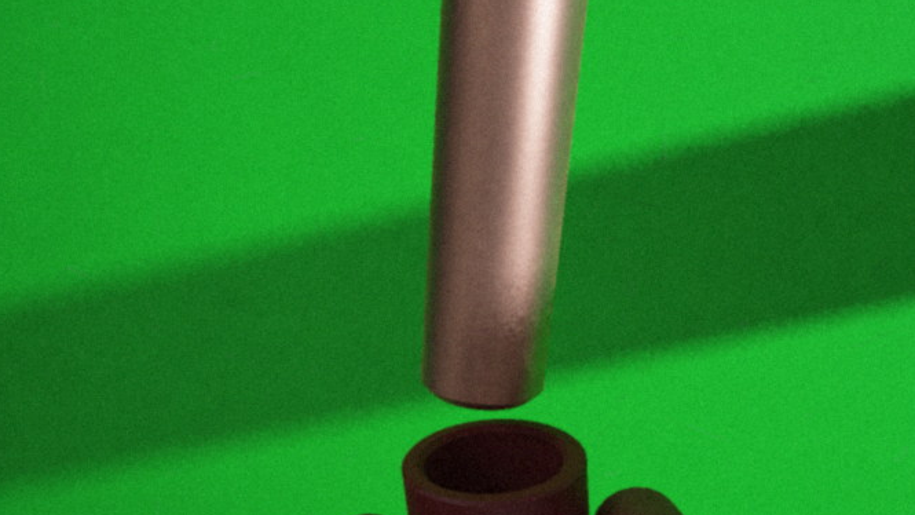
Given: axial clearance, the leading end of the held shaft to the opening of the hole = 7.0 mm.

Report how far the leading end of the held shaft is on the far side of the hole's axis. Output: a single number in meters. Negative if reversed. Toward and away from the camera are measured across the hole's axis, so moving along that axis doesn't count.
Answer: 0.0059
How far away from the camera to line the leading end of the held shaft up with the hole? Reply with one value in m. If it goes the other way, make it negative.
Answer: -0.0059
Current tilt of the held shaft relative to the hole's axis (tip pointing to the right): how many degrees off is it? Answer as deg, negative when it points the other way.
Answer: -9
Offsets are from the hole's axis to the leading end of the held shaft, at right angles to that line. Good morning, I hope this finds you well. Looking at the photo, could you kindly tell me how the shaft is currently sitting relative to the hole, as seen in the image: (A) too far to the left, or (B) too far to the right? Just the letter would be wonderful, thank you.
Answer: A
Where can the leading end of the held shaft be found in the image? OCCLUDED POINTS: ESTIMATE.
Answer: (480, 391)
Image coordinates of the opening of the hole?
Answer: (491, 456)
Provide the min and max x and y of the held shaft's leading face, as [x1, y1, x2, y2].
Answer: [431, 373, 531, 410]
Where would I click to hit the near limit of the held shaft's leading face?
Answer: (482, 410)
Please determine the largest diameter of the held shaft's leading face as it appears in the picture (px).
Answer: 100 px
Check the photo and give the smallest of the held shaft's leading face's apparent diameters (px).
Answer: 36 px
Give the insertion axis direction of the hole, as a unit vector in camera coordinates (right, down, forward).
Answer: [0.14, 0.93, 0.34]
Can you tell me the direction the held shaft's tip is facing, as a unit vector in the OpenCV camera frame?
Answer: [-0.02, 0.94, 0.35]
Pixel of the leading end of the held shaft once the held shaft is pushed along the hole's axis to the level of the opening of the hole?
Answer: (484, 436)
